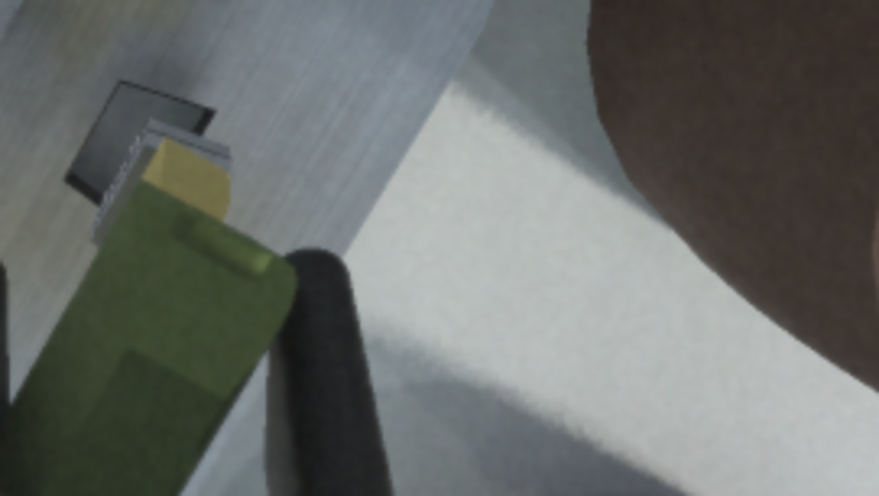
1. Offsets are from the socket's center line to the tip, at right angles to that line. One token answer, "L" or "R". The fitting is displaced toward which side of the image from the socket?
R

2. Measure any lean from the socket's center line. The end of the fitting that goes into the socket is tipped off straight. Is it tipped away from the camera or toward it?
away

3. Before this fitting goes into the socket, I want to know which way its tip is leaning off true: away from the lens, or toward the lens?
Away from the lens

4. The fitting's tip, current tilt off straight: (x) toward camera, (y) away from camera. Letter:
y

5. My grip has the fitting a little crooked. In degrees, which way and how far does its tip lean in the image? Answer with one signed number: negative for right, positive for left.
-4°
